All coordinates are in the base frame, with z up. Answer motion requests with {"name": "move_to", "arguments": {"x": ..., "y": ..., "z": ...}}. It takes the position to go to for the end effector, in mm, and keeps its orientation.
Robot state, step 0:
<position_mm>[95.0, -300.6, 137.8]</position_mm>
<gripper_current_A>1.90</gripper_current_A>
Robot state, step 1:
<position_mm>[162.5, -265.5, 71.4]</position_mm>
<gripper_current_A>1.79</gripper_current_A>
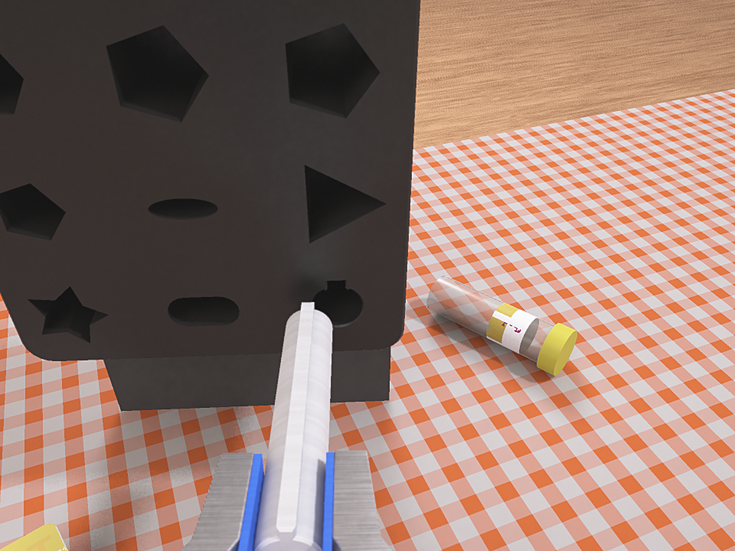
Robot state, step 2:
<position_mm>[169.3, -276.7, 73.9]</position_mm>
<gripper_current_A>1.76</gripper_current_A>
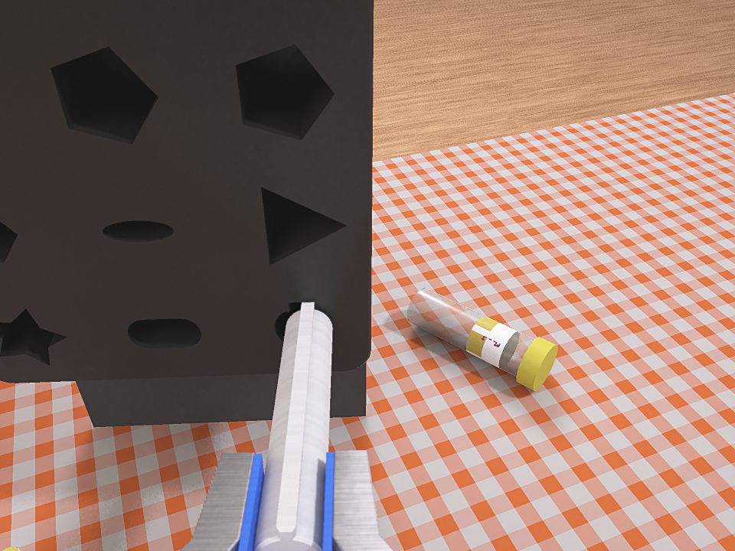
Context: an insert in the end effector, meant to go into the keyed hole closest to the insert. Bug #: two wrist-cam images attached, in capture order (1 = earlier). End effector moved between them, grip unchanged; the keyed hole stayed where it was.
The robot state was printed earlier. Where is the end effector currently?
[169.3, -276.7, 73.9]
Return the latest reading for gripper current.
1.76 A
